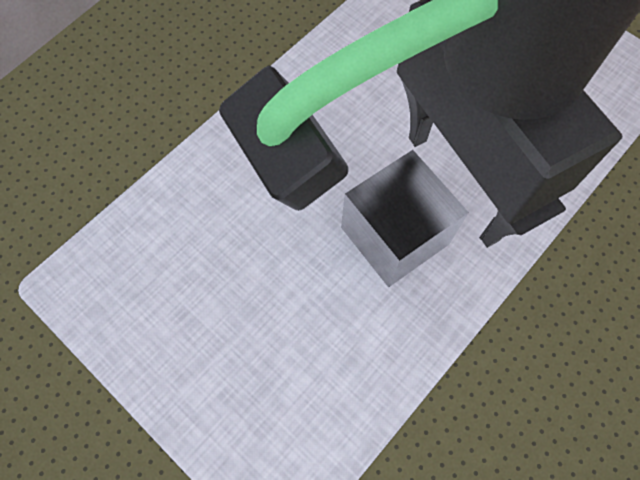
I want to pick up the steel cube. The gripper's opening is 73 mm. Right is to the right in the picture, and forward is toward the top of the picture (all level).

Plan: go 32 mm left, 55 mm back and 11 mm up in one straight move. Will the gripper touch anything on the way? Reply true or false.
false
